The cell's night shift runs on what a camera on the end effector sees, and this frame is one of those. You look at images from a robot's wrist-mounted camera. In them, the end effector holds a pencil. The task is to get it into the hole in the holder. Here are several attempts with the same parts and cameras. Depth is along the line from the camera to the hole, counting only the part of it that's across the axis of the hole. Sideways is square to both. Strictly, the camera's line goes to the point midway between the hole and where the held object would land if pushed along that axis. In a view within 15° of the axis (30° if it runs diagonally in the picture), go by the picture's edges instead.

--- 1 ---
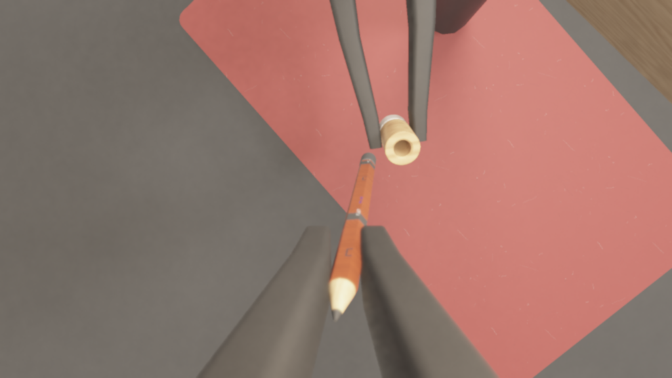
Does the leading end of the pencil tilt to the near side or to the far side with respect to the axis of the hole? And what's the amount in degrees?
4° to the far side

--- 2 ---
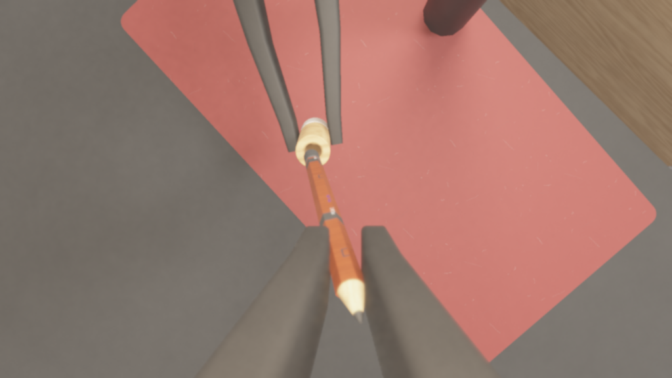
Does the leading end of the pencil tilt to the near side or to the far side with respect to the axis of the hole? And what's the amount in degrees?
2° to the far side
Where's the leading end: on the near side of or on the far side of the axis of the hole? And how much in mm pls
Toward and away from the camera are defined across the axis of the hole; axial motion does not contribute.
0 mm

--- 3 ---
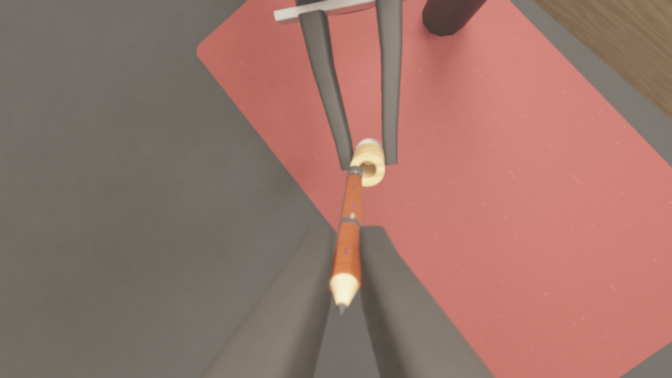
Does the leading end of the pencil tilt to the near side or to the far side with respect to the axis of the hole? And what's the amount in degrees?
1° to the far side
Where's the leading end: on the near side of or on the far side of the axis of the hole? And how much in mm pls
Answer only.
2 mm to the far side

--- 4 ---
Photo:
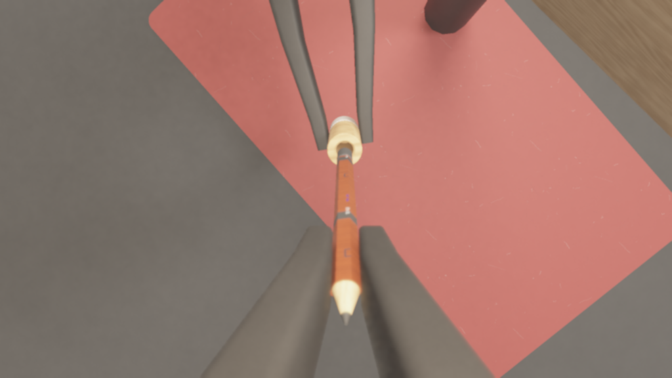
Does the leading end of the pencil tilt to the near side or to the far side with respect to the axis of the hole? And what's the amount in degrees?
0°
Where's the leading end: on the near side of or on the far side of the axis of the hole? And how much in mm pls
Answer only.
1 mm to the far side

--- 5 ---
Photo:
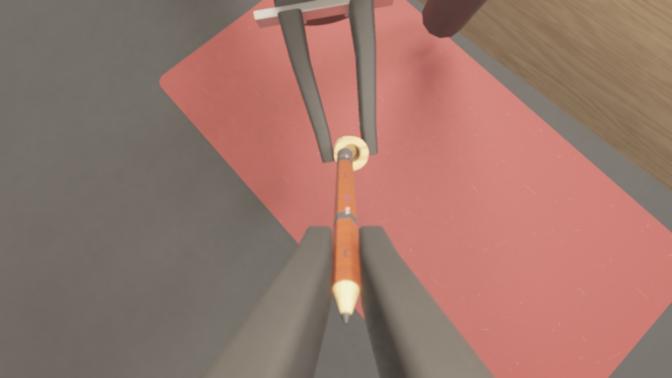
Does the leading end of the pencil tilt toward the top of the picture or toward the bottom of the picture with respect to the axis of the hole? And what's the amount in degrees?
16° up
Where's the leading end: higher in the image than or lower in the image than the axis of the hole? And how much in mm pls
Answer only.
0 mm
